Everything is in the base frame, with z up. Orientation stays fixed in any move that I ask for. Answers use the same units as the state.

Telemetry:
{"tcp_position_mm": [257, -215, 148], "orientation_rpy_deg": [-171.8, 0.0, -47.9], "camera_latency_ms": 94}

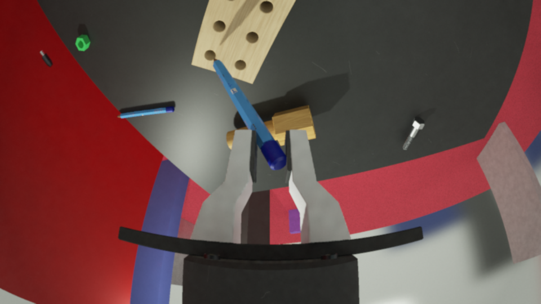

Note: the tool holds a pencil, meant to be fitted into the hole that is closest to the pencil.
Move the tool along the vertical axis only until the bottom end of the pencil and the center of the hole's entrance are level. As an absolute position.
[257, -215, 142]
